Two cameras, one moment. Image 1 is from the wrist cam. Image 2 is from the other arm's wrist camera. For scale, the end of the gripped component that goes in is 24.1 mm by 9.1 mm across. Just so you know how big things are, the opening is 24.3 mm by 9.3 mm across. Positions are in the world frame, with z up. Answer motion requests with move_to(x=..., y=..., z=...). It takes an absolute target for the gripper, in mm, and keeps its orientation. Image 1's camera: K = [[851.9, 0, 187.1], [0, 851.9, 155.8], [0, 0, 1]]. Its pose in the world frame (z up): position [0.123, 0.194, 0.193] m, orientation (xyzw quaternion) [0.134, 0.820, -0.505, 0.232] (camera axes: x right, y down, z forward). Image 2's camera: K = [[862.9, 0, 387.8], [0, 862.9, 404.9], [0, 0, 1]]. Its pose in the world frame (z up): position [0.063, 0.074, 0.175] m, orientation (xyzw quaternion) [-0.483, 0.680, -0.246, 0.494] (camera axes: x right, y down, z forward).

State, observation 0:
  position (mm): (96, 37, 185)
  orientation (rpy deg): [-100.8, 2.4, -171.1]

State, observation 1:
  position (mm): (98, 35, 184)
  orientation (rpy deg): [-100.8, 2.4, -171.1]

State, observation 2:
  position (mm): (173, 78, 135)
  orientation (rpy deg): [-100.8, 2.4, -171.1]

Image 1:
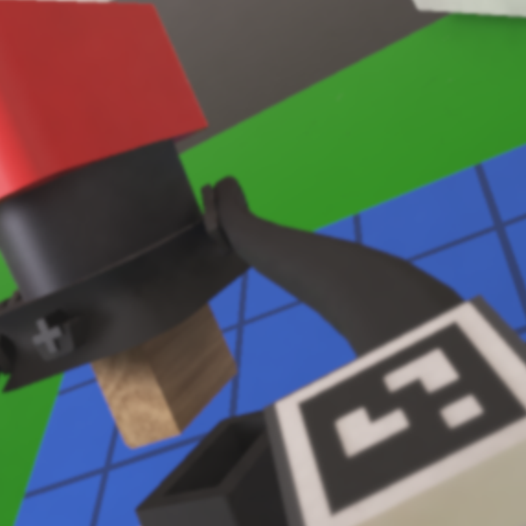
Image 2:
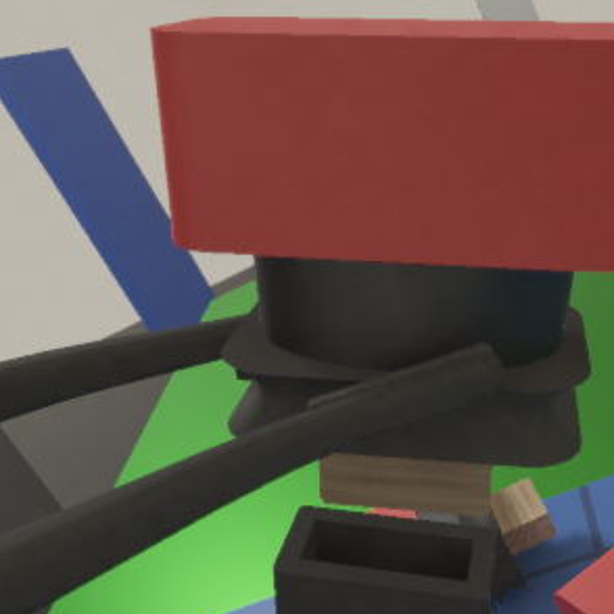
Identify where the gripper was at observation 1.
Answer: (98, 35, 184)
